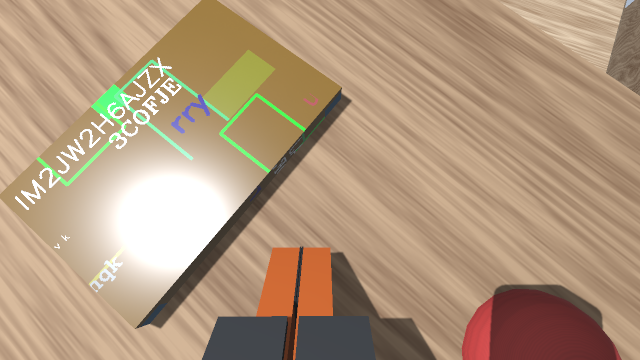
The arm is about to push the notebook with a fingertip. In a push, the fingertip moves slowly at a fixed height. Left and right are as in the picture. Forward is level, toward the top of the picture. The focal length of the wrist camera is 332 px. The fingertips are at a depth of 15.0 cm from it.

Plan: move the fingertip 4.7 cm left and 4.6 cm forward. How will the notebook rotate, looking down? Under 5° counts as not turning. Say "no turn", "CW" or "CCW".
no turn

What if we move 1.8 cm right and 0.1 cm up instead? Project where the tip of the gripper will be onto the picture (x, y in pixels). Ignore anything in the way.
(341, 262)

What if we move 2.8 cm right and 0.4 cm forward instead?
(364, 253)

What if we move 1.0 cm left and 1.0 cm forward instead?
(280, 239)
